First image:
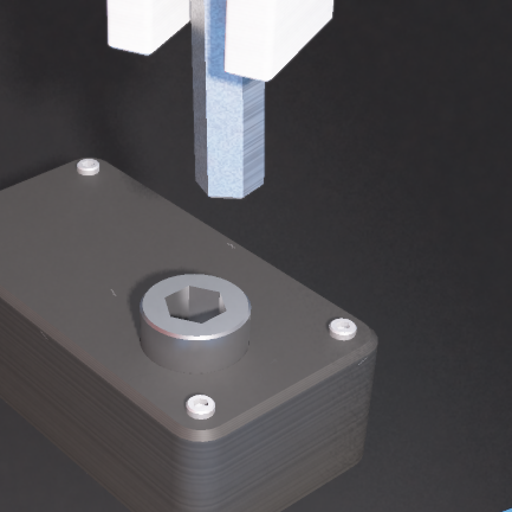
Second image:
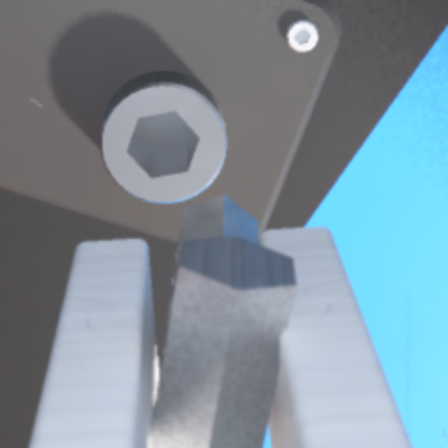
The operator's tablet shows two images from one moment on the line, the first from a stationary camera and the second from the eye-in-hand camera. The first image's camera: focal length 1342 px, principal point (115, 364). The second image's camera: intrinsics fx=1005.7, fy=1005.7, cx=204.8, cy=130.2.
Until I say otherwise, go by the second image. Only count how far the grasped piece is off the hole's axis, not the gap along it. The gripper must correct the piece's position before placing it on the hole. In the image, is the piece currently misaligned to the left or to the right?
To the right

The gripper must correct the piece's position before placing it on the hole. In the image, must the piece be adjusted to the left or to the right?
To the left

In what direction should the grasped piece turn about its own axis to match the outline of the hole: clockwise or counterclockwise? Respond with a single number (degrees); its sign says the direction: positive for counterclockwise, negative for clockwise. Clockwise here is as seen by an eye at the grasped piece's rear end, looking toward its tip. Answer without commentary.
-10.3

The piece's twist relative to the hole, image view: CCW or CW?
CCW

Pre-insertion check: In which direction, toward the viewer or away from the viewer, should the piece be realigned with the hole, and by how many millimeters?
Toward the viewer, 3 mm

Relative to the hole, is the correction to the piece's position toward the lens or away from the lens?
Toward the lens

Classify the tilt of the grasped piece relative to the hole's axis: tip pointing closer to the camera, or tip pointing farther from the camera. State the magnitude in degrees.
Farther, 0.8°
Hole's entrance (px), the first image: (195, 304)
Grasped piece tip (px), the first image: (229, 185)
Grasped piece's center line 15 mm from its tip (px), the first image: (228, 83)
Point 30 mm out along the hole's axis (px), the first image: (199, 126)
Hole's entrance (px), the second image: (163, 145)
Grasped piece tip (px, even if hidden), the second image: (217, 232)
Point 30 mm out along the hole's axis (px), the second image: (159, 233)
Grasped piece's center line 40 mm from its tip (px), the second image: (207, 442)
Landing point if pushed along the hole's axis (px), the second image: (210, 162)
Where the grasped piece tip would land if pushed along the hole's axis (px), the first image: (223, 325)

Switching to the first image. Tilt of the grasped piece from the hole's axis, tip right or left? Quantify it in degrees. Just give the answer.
Right, 2.6°
